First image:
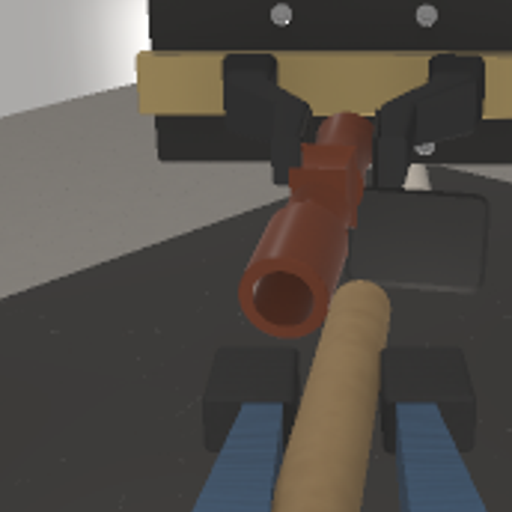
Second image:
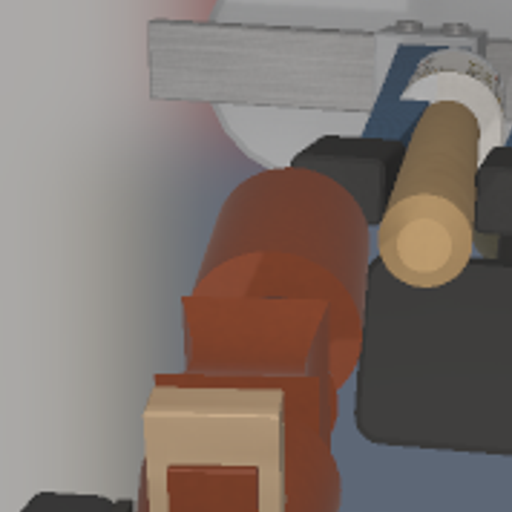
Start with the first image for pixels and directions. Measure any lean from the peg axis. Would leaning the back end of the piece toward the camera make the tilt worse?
Yes

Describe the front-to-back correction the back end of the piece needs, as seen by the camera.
Leaning away from the camera

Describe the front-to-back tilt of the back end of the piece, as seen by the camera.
Leaning toward the camera

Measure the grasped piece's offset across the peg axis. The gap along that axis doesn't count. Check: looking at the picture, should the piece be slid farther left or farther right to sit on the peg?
Farther right

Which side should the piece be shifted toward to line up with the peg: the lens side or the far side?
the lens side

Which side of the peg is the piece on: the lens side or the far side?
the far side
